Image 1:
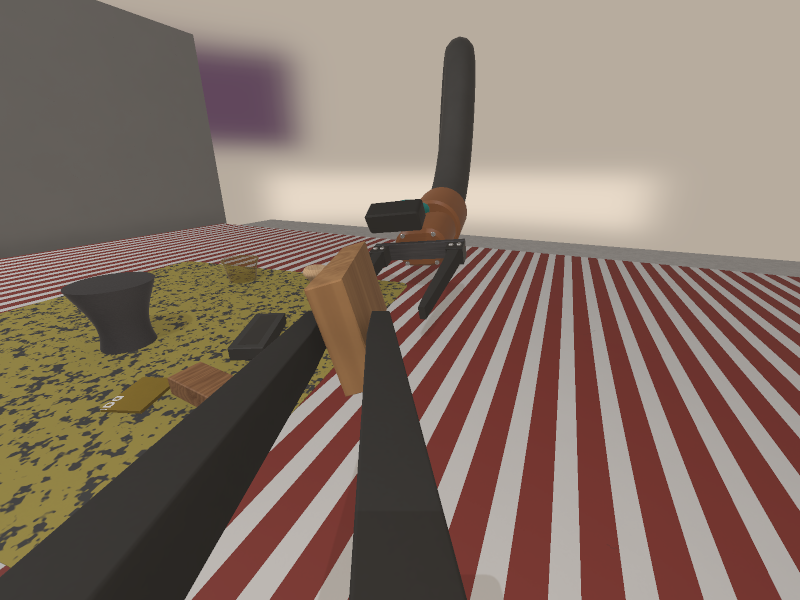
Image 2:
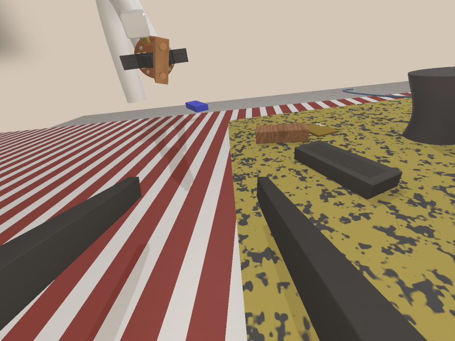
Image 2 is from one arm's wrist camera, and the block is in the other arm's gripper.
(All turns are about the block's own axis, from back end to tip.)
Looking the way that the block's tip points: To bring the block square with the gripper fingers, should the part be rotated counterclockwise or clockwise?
Clockwise

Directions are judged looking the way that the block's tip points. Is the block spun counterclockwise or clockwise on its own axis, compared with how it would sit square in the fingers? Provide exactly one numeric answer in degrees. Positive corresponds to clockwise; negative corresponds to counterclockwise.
-16

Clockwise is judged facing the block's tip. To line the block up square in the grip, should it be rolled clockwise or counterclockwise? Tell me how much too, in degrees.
Counterclockwise, 16°

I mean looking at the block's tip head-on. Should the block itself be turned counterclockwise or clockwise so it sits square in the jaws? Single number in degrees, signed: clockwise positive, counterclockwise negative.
-16
